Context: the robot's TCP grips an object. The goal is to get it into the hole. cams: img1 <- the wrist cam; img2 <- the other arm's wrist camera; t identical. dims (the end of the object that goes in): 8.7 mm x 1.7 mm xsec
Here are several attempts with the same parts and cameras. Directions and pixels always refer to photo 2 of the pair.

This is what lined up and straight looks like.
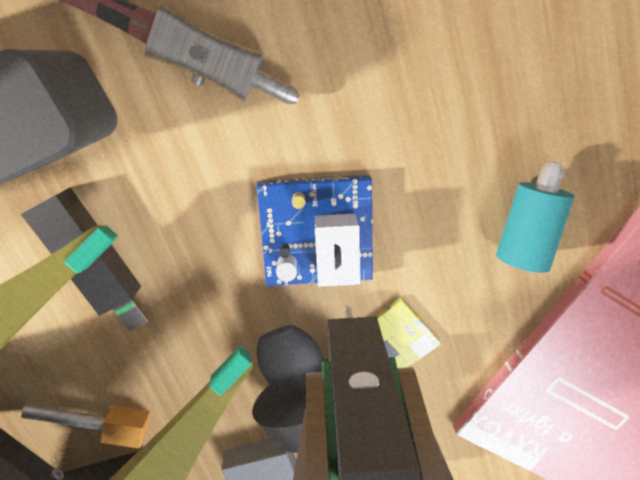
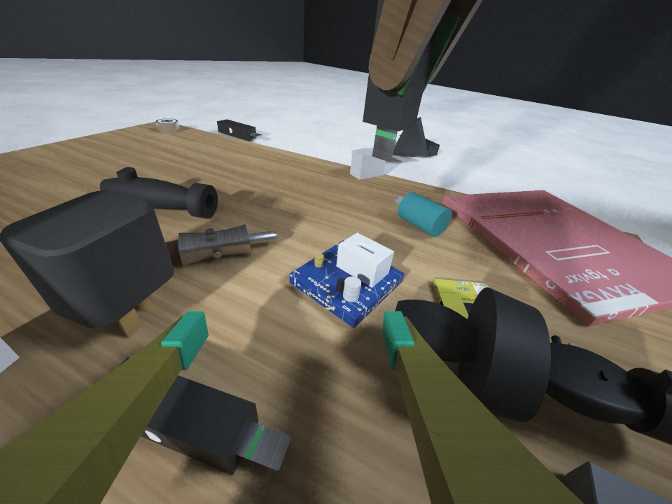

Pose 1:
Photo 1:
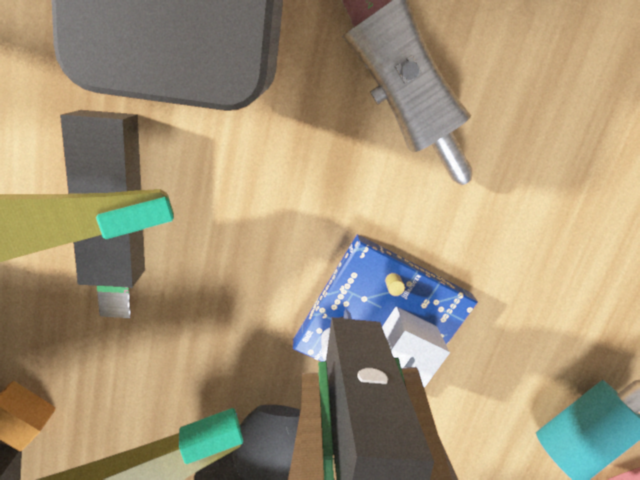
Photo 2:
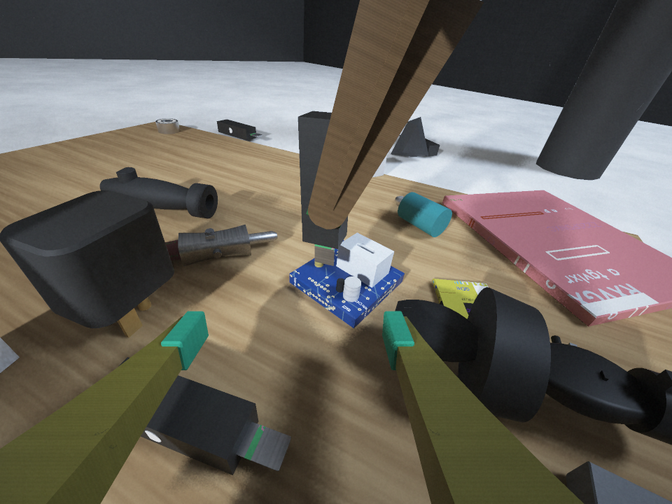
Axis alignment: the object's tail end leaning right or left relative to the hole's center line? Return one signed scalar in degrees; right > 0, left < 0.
-3.1

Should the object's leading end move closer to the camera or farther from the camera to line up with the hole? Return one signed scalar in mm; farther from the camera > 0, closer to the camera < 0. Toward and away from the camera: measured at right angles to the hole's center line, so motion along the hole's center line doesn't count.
+15.6
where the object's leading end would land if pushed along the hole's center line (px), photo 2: [324, 263]
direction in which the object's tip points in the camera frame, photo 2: [-0.02, 0.82, 0.57]
